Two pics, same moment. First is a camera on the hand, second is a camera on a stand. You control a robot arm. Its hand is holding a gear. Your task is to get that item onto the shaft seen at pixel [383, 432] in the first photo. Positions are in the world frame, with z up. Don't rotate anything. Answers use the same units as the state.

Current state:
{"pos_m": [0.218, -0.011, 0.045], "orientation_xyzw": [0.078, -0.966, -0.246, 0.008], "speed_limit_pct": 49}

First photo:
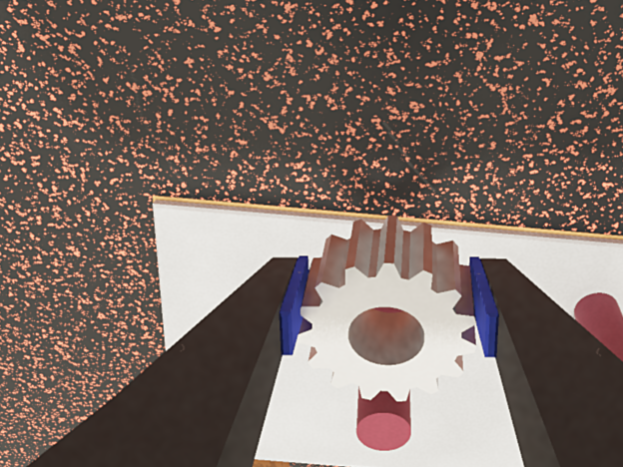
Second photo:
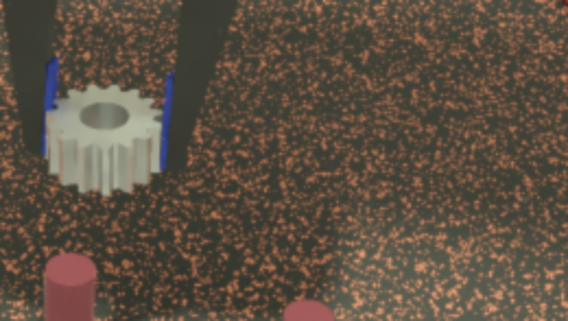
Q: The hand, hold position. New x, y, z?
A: [0.218, -0.011, 0.045]
